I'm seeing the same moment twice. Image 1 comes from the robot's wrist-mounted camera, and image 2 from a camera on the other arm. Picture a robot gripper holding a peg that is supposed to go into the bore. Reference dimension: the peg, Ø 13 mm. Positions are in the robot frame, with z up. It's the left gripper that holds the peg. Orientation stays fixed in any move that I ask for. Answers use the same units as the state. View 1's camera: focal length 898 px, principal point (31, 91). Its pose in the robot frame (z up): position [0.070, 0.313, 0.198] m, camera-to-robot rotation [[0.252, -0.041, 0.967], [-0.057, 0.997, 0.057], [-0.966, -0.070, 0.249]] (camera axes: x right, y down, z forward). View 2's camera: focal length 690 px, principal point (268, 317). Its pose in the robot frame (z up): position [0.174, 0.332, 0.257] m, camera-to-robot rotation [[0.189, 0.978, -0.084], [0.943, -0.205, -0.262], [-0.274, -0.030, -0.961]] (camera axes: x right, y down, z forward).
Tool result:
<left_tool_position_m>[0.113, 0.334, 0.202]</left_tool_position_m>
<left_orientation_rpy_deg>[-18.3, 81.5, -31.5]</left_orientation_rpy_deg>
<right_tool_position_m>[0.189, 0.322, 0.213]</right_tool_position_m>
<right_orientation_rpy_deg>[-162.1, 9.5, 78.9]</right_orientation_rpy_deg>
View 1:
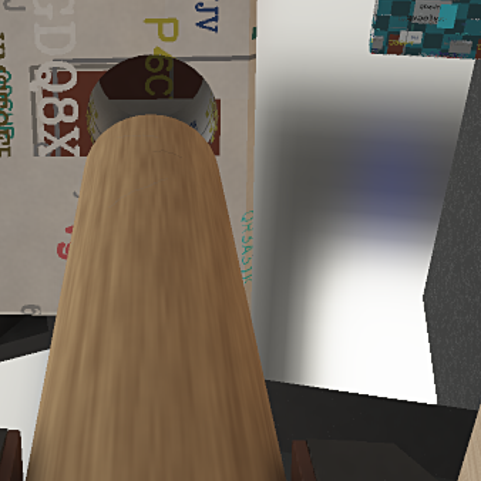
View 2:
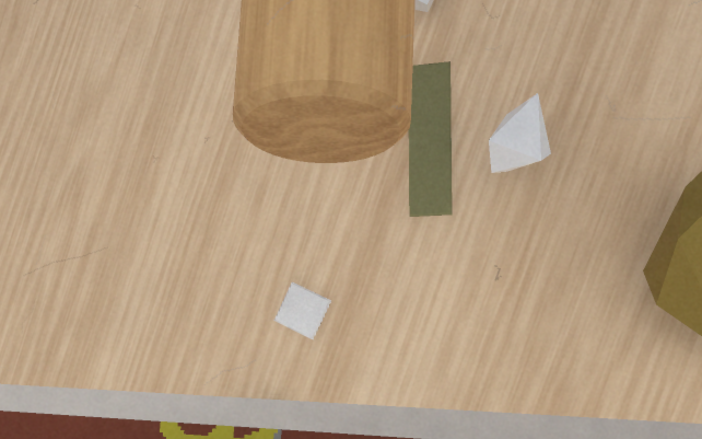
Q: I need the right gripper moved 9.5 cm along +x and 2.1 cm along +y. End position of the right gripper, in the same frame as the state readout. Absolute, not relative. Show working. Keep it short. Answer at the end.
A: Now at [0.189, 0.322, 0.213]
Move by [0.095, 0.021, 0.000]
x: 0.189 + 0.095 = 0.284
y: 0.322 + 0.021 = 0.343
z: 0.213 + 0.000 = 0.213
Final answer: [0.284, 0.343, 0.213]
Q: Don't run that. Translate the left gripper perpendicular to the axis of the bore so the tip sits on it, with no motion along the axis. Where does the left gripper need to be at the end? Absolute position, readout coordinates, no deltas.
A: [0.113, 0.335, 0.202]
